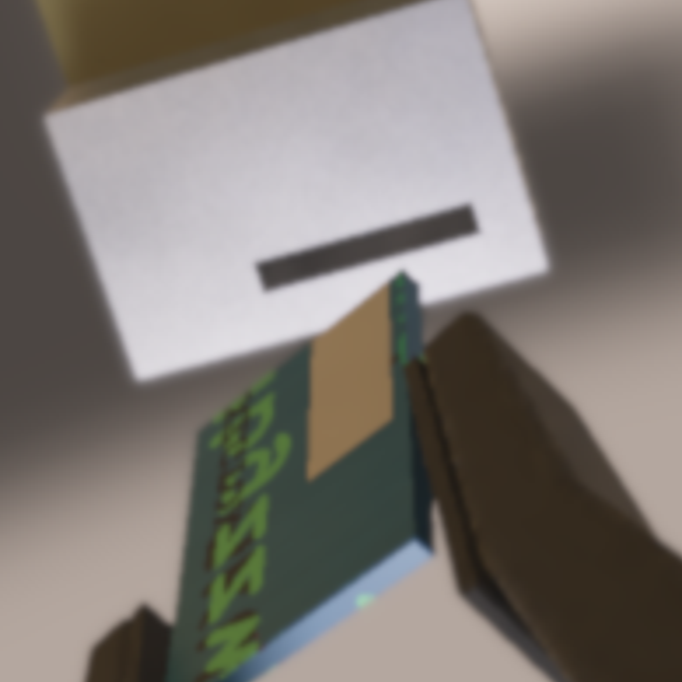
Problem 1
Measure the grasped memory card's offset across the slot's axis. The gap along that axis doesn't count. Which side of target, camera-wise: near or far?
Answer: Near.
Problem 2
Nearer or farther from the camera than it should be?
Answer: nearer
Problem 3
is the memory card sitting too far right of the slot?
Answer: no
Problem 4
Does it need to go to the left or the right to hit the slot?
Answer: right
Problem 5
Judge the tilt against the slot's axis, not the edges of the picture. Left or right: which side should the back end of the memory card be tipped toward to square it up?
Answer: Left
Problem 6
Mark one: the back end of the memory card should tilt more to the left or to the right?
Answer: left
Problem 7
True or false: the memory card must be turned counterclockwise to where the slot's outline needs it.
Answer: False
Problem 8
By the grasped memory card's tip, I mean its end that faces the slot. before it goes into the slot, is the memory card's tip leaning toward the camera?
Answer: yes
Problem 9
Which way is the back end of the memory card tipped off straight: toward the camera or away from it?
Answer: The back end is tipped away from the camera.
